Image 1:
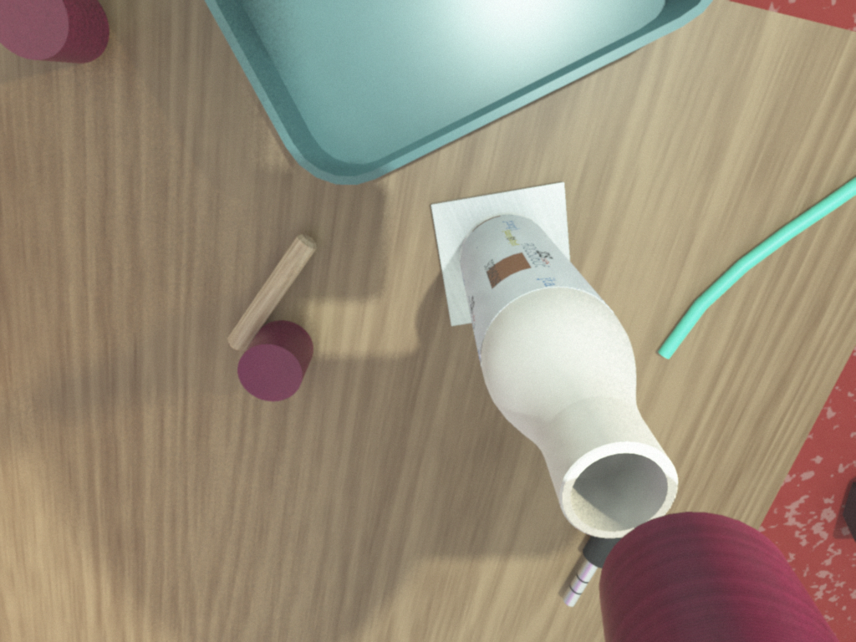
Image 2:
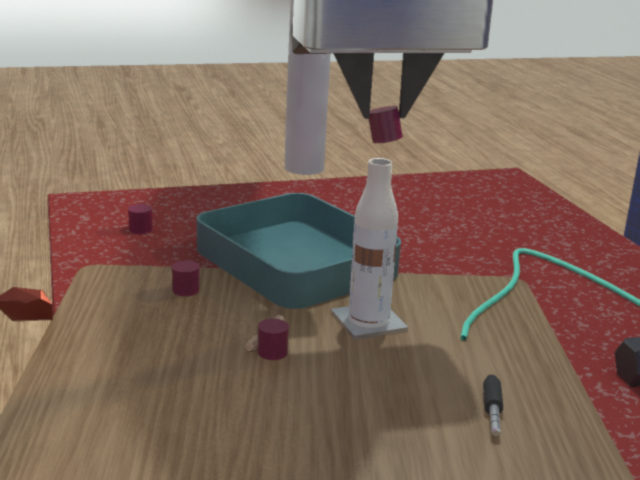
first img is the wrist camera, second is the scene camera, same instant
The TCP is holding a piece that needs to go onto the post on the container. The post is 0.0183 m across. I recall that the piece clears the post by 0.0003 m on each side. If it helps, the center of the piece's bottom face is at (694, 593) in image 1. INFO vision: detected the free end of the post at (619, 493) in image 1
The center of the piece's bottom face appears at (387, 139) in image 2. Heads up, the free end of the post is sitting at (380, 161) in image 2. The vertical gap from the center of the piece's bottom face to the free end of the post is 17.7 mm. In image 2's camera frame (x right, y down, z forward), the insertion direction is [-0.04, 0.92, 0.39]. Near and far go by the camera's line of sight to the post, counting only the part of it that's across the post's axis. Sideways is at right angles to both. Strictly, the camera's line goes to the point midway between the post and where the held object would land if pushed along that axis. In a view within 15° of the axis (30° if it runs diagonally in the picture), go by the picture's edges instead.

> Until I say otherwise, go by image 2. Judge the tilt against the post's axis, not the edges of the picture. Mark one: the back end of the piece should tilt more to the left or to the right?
right

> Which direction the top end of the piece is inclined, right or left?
It is inclined to the left.

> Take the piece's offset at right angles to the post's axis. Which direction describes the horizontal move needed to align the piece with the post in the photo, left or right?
Left

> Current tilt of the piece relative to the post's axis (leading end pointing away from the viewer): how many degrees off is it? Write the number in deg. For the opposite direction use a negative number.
-5
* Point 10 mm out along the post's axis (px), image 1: (642, 541)
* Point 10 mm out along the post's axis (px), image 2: (381, 149)
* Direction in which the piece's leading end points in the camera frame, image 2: [0.20, 0.94, 0.28]
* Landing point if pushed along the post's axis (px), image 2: (386, 162)
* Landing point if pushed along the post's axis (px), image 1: (644, 500)
